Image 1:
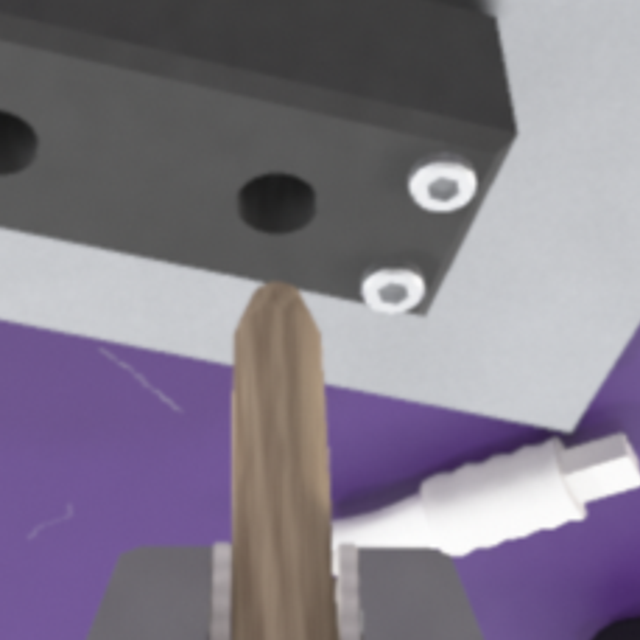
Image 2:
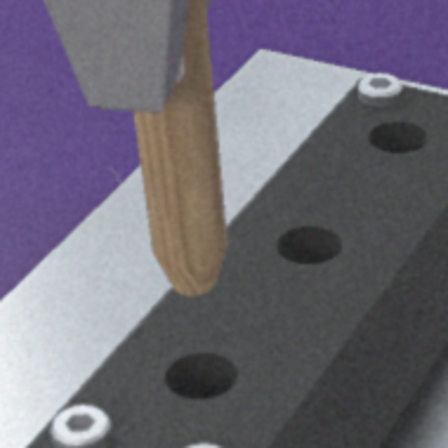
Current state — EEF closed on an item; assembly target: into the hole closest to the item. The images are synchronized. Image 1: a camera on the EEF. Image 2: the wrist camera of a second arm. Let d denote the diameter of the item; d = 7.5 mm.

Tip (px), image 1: (276,299)
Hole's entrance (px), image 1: (277,204)
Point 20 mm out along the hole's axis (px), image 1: (276,369)
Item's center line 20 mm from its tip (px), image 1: (281,495)
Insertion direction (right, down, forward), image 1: [0.00, -0.62, 0.78]
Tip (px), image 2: (194,282)
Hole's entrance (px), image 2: (201,375)
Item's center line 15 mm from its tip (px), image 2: (179,154)
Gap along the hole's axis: 12.1 mm
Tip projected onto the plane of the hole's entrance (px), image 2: (201,375)
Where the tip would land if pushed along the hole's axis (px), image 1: (276,204)

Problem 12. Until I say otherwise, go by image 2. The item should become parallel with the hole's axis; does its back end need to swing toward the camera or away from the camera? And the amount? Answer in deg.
Away, 1 degree

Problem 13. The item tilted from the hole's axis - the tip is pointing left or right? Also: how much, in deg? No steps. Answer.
Right, 2 degrees

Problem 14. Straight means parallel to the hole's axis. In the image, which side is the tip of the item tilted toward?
Right

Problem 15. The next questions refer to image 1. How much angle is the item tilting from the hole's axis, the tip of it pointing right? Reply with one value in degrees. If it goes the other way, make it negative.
-1

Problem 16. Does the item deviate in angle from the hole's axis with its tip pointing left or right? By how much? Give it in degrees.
Left, 1 degree

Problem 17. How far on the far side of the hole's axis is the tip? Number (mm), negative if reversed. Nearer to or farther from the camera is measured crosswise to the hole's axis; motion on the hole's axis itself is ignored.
0.0
